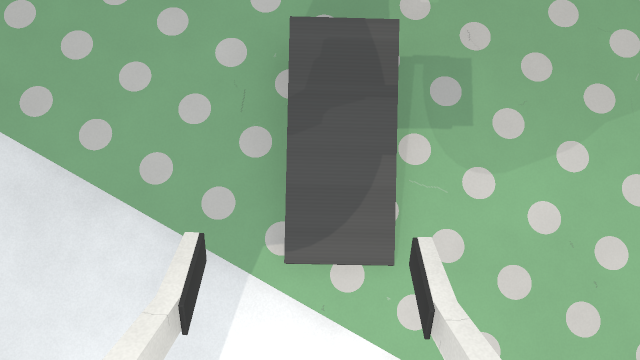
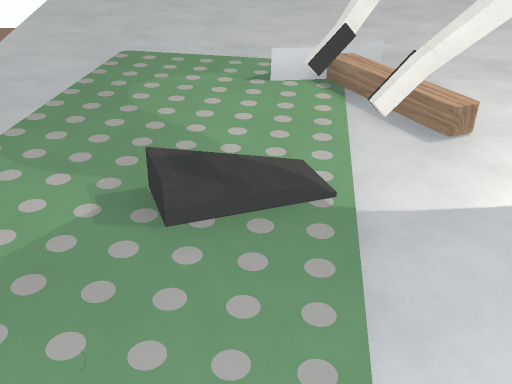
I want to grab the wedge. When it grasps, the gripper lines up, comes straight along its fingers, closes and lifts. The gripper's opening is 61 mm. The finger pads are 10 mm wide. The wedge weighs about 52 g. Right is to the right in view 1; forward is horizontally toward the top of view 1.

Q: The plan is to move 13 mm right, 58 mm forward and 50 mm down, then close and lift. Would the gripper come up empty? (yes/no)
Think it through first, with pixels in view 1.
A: Open fingertips: [266, 118] and [416, 122]
Their height above the table: 10 mm
Way in: clear.
The fingers overlap it by 10 mm from their tips.
Width at the pads: 43 mm
Once gripped, the pads press on it head-on.
Weight: about 52 g
Center of mass: [341, 115]
The pads can hold that.
Answer: no
